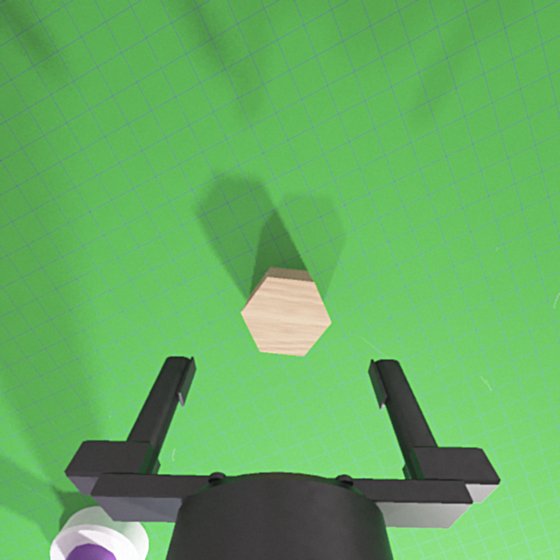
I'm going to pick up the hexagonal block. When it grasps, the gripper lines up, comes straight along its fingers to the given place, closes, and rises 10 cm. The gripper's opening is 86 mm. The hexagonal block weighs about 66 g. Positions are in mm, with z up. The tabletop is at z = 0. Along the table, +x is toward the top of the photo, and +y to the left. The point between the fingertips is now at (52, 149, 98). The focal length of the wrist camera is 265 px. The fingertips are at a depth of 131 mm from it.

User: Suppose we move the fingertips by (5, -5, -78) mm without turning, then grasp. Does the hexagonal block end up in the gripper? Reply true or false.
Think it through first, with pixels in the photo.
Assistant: Open fingertips: (233, 305) and (344, 306)
Their height above the table: 19 mm
Way in: clear.
The fingers overlap it by 27 mm from their tips.
Width at the pads: 62 mm
Once gripped, the pads press on it head-on.
Weight: about 66 g
Center of mass: (285, 308)
The pads can hold that.
Answer: true

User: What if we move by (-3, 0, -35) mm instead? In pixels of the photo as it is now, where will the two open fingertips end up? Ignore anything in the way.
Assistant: (213, 338) and (351, 340)

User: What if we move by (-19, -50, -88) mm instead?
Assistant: (290, 329) and (394, 330)
